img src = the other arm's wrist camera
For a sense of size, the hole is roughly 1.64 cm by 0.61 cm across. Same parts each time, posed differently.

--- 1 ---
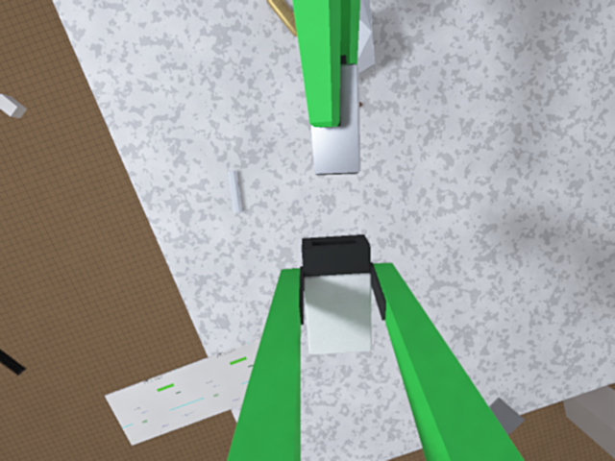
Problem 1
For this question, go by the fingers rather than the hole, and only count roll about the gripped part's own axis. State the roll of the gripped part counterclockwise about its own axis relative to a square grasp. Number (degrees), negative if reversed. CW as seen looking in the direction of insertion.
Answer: 10
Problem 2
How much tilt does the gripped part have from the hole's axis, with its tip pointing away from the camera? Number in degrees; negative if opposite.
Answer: 0
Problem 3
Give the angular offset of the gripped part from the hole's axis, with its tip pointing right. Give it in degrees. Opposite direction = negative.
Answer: 0
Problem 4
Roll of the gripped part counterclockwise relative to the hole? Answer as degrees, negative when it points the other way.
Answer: -16

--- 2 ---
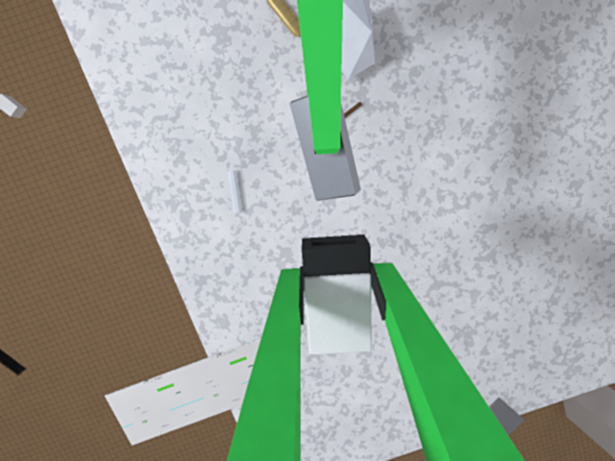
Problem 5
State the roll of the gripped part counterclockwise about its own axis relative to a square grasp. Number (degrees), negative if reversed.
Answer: -31
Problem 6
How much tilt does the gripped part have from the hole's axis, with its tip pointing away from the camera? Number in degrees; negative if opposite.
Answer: 2
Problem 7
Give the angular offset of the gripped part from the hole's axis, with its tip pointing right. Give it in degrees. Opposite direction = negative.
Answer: 11
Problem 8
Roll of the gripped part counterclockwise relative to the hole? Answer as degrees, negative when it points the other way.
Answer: -31

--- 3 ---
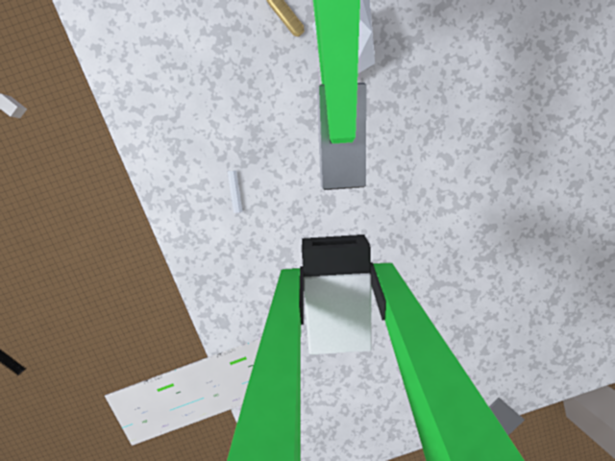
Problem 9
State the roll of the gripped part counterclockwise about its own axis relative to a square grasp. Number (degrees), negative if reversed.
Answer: 6
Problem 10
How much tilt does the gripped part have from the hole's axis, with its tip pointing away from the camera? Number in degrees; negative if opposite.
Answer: 2
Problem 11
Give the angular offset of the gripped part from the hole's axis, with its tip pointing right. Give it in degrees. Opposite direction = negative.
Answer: -1
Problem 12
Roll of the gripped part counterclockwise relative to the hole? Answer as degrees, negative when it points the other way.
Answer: 6

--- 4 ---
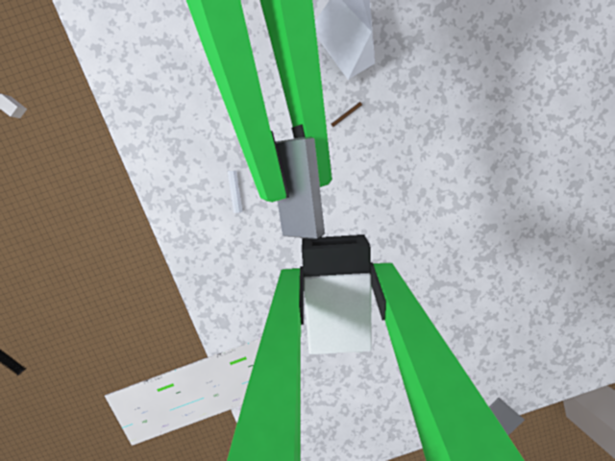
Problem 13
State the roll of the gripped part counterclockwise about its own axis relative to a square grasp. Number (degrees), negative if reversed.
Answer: 28
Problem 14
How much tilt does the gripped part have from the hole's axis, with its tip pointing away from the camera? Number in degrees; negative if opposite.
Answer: -1
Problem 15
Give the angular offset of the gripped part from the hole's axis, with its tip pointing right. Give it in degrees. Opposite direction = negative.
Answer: 3
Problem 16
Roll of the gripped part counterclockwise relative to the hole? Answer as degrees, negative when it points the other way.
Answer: -35

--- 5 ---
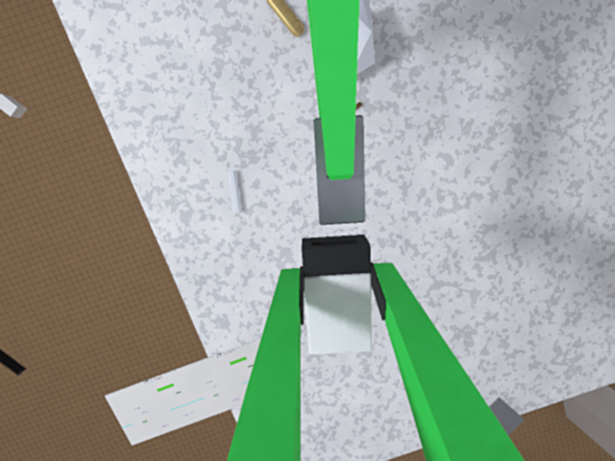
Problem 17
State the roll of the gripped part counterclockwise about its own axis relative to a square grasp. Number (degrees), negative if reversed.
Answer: 0
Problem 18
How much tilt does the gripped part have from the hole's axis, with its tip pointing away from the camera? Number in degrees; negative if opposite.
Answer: 0
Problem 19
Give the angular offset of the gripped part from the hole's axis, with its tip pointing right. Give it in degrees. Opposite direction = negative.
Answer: 0
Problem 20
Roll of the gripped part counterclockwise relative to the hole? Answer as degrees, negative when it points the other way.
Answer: 0
